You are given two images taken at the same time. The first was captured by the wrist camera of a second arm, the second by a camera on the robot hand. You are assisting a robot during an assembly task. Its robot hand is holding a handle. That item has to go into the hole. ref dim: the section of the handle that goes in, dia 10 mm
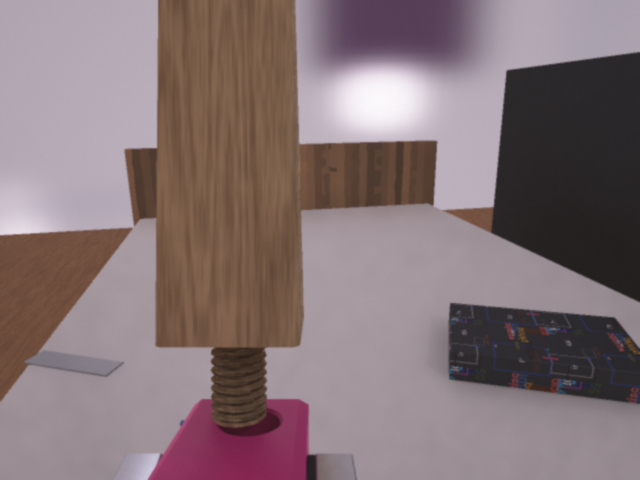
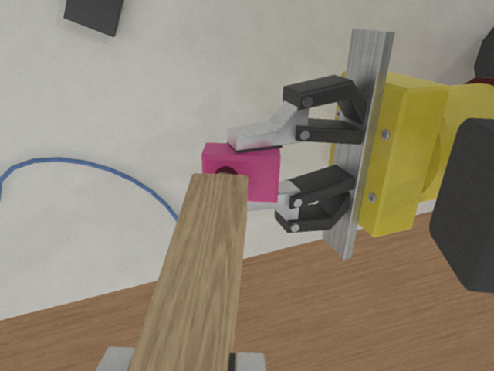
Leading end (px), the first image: [239, 416]
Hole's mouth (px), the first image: [250, 420]
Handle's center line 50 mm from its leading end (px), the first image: [236, 134]
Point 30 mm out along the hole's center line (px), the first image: [248, 251]
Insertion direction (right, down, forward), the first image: [0.00, 1.00, 0.07]
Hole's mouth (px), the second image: [226, 177]
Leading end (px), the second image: [223, 181]
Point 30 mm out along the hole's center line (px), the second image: [219, 212]
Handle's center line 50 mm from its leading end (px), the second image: [209, 249]
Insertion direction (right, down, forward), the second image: [0.03, -0.45, 0.89]
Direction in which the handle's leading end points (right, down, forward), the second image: [0.03, -0.45, 0.89]
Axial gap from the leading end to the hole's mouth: 0 mm
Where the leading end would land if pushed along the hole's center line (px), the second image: [223, 181]
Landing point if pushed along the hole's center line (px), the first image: [239, 417]
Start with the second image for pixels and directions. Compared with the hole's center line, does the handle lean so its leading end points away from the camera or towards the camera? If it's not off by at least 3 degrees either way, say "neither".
neither
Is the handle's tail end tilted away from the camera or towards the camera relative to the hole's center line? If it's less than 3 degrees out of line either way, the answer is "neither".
neither
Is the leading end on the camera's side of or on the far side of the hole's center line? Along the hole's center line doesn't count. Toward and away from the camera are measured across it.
Far side
